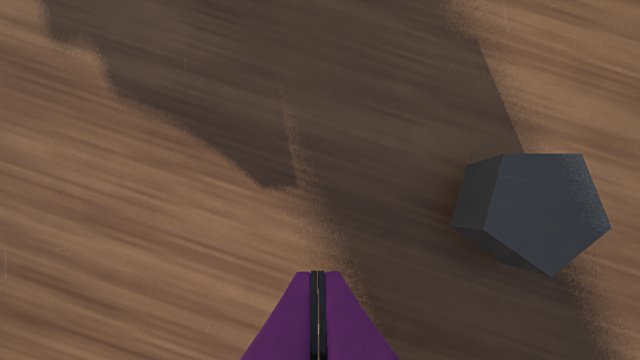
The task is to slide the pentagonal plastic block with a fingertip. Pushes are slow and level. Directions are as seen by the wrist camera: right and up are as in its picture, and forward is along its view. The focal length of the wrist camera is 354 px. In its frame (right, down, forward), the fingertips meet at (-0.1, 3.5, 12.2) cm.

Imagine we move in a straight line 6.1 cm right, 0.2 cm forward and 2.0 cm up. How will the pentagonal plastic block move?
It slides along with almost no turn.
